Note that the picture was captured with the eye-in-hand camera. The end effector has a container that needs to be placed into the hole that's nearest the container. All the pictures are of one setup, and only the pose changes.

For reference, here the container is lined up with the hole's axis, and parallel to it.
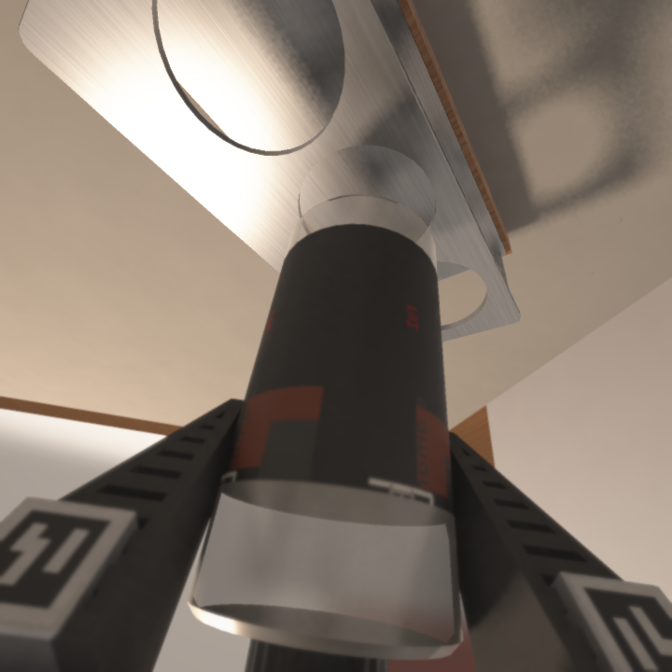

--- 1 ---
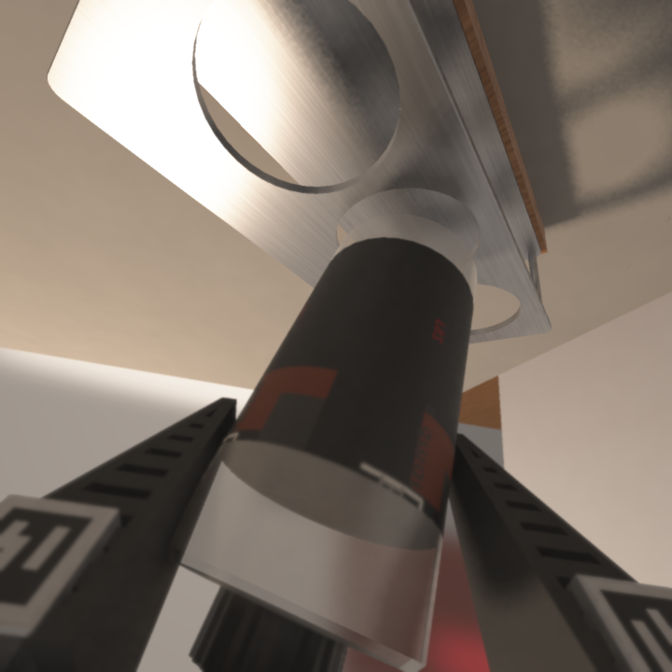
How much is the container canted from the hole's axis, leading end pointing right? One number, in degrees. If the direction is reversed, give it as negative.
10

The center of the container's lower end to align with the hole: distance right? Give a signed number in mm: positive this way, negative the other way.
0.0

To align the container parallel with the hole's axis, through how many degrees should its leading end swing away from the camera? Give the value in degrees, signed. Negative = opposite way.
-17

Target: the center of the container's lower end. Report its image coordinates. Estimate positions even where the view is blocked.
(402, 276)

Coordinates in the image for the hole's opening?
(404, 244)

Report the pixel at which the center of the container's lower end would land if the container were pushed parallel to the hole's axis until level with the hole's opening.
(404, 244)

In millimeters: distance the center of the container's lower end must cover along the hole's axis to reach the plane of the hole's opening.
17.7 mm

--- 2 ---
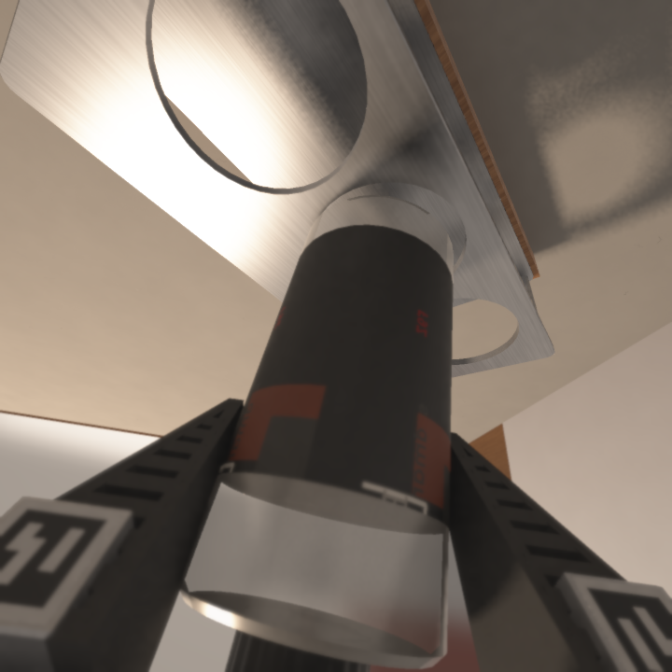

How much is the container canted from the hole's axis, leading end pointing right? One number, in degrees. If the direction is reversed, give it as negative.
5

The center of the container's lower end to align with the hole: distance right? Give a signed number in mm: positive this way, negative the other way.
3.6

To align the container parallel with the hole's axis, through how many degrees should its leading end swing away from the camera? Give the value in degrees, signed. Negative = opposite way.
0

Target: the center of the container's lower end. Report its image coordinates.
(377, 257)

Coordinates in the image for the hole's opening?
(386, 252)

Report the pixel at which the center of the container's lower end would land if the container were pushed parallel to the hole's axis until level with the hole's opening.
(377, 252)

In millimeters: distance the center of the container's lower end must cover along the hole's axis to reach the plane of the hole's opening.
2.9 mm

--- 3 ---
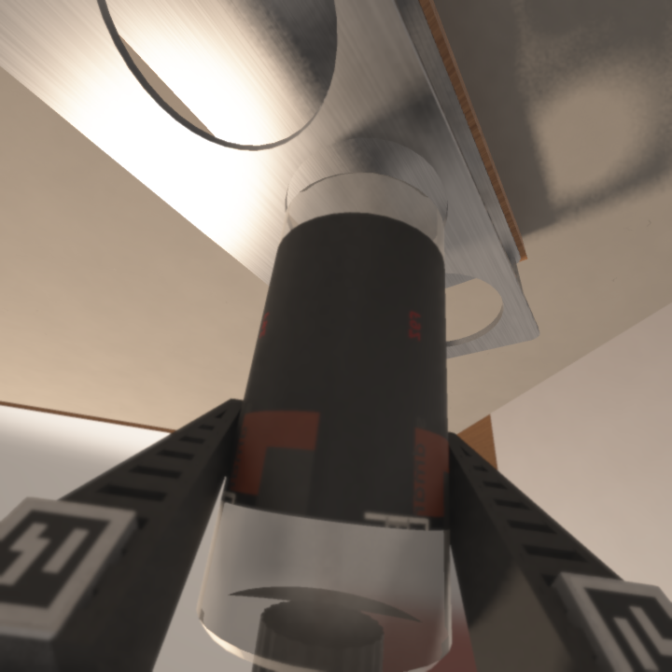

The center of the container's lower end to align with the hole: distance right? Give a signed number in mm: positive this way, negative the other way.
0.1

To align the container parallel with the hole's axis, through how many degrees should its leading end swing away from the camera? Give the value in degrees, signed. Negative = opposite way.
9

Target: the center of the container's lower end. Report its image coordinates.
(362, 234)

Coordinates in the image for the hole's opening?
(364, 220)

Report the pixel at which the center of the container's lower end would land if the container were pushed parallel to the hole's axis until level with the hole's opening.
(363, 221)

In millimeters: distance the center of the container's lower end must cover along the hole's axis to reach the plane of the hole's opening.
7.6 mm

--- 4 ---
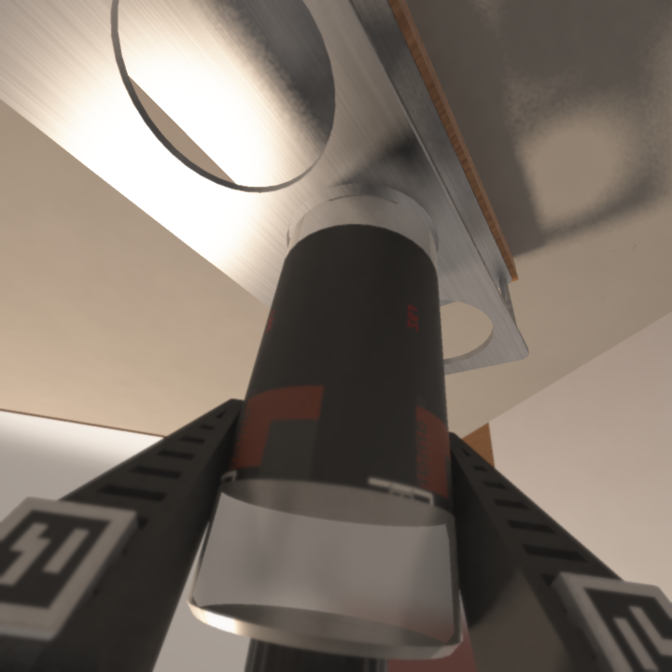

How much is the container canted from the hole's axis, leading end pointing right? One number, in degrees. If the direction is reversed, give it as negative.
0

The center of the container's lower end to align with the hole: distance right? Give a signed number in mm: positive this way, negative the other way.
-0.4

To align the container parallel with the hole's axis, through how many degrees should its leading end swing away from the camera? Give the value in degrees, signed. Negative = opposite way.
0

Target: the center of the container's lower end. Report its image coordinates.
(361, 256)

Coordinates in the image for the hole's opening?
(360, 253)

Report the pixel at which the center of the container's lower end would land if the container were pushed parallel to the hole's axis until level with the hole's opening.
(361, 253)

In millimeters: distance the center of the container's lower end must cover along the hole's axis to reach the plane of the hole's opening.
1.9 mm

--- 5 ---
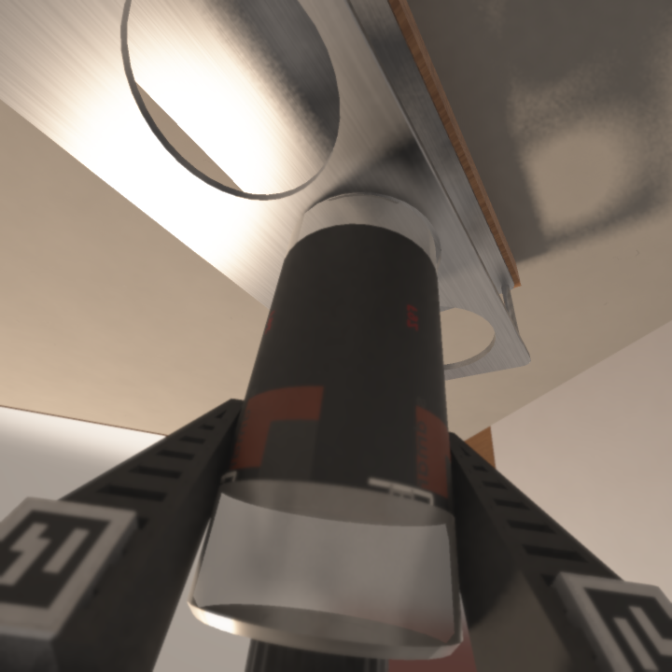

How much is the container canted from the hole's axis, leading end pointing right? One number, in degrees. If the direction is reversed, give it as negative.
-1

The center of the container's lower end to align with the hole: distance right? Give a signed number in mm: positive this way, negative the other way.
1.4

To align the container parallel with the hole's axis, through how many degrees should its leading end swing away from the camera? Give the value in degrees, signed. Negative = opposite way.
0

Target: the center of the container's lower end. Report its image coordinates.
(360, 256)

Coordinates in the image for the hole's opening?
(363, 259)

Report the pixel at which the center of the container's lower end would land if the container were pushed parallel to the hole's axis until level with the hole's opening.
(361, 255)

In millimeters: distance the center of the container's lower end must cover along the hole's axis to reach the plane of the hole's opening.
0.5 mm

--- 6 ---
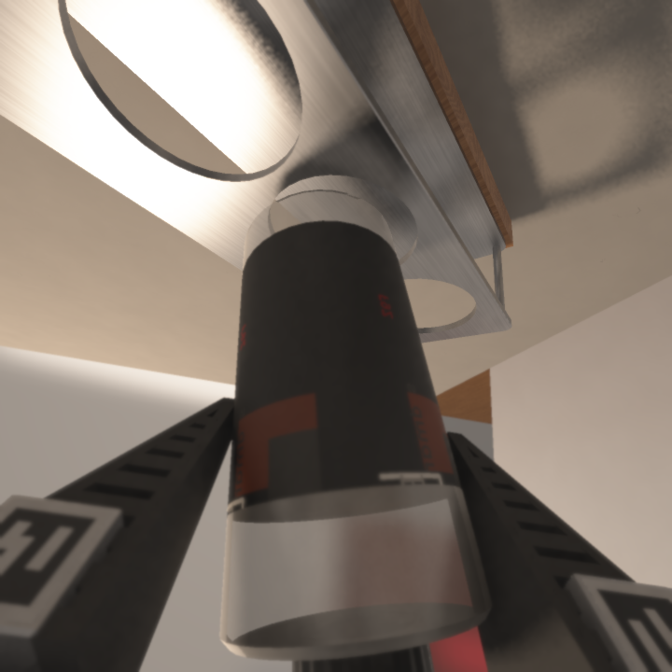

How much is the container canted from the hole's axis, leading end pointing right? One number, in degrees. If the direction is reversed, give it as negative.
-12

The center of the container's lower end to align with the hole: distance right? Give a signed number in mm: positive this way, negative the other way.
8.4

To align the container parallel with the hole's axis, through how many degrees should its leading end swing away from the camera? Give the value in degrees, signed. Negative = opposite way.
-11

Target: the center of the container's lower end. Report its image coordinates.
(319, 251)

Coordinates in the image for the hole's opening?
(341, 237)

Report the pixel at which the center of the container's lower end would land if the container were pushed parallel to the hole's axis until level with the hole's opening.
(322, 234)

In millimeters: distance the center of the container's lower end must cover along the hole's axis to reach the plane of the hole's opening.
9.4 mm
